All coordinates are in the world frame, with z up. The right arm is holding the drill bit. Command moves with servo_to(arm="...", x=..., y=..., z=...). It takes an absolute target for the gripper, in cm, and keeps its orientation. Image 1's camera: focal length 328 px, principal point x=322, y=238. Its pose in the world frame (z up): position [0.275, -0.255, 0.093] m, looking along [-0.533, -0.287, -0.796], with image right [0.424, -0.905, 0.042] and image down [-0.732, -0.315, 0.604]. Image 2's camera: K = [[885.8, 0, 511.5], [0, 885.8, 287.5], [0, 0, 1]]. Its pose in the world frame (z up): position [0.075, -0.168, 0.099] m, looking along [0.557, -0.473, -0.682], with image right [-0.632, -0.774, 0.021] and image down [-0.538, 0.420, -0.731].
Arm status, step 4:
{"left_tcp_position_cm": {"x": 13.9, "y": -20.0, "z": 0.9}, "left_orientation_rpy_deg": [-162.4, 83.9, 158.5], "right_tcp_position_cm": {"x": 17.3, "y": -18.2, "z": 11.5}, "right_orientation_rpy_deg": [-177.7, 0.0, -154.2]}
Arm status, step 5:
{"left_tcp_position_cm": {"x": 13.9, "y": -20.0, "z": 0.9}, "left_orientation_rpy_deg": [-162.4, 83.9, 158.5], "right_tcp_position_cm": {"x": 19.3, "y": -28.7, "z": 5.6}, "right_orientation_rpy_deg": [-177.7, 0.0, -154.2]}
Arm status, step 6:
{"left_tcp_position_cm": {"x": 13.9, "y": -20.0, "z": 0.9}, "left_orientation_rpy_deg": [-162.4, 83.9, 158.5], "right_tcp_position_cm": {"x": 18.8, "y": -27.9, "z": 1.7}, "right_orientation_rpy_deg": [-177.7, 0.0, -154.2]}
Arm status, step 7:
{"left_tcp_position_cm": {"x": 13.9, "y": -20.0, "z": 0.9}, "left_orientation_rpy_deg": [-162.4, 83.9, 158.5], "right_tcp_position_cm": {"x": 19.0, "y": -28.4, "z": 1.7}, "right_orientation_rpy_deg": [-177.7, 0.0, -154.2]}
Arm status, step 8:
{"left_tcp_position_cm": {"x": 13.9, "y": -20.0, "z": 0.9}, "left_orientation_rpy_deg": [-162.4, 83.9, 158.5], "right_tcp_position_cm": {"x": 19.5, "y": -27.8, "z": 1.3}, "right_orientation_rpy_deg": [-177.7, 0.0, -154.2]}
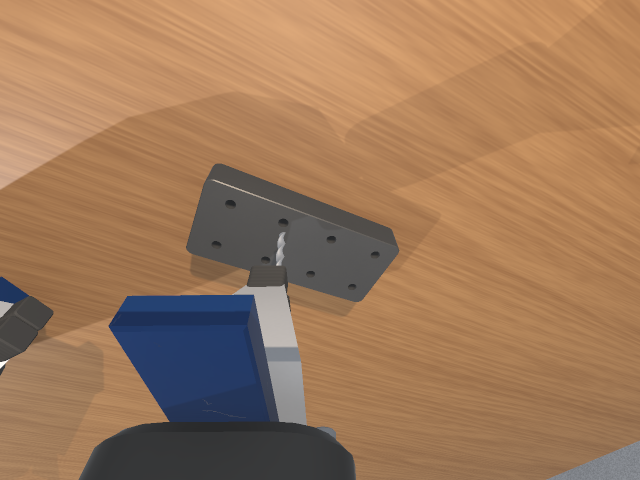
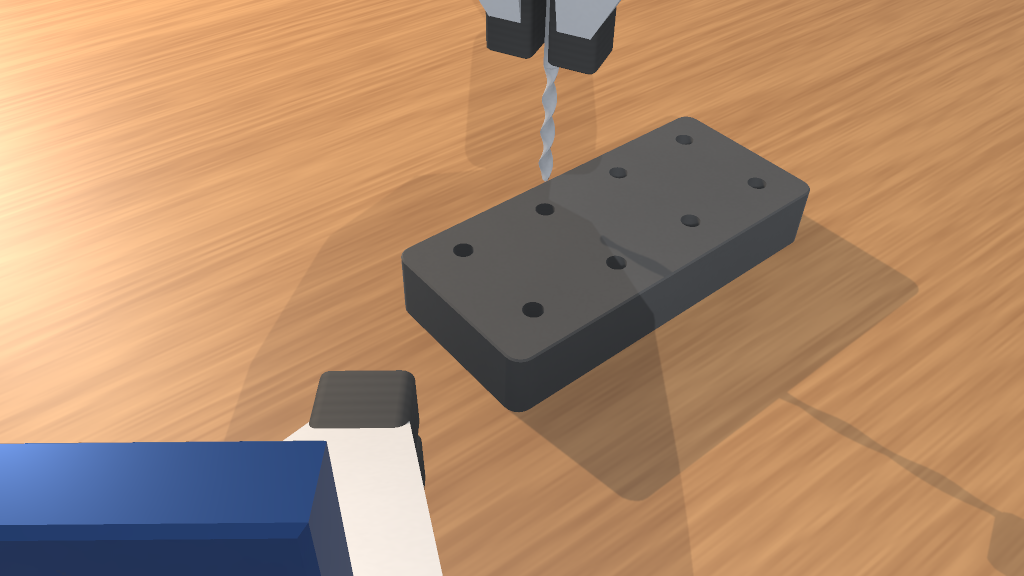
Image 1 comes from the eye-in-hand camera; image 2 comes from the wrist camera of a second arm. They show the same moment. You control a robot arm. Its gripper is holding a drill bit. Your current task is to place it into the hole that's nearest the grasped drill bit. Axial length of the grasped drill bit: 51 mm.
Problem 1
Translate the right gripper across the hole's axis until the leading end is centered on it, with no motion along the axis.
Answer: servo_to(arm="right", x=19.5, y=-27.8, z=1.3)

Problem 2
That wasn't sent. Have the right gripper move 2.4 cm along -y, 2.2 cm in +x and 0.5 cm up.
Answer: servo_to(arm="right", x=21.7, y=-30.2, z=1.8)
